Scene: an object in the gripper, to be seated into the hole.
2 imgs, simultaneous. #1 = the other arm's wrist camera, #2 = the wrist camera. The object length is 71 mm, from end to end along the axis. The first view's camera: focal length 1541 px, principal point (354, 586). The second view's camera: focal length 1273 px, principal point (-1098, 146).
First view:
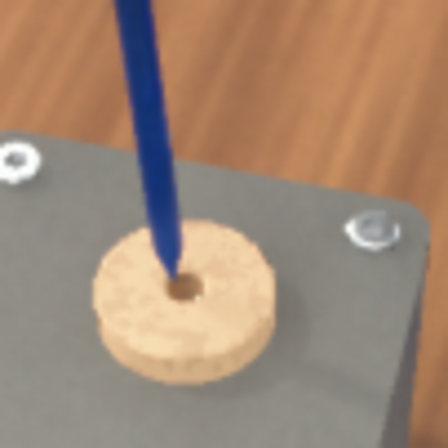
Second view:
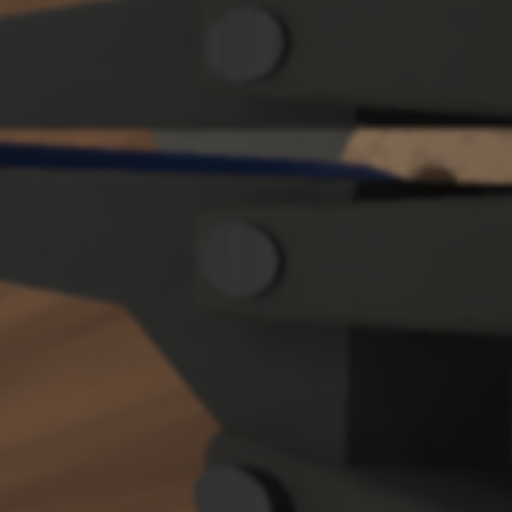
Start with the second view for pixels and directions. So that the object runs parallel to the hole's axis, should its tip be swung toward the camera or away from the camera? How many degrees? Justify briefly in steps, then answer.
If it were straight, the object would be seen about 40° from end-on
It's seen about 41° from end-on
Its rear end leans 41 - 40 = 1° away from the camera, so its tip points toward the camera
=> 1 deg away

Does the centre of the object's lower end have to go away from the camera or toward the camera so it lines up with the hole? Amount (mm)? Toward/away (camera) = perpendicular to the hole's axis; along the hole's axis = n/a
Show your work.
The second view: tip at (406, 180), hole at (430, 186)
The first view: tip at (172, 279), hole at (184, 285)
Let g be the gap along the axis, d the offset away from the second view's camera, and s the offset downward in the second view
s ≈ -0.4 mm
In the second view it looks 1.5 mm out along the axis: 0.64 g + 0.77 d = 1.5
In the first view it looks 0.6 mm out along the axis: 0.66 g - 0.47 d - 0.58 s = 0.6
Solving: g = 1.2 mm, d = 0.9 mm
=> 0.9 mm toward
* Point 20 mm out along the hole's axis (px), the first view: (170, 119)
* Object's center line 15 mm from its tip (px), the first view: (155, 157)
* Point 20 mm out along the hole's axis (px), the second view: (219, 179)
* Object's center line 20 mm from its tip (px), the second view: (192, 167)
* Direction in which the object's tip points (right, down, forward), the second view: [1.00, 0.06, -0.02]
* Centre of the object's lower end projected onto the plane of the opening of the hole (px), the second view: (418, 181)
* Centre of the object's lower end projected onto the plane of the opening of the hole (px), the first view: (173, 288)
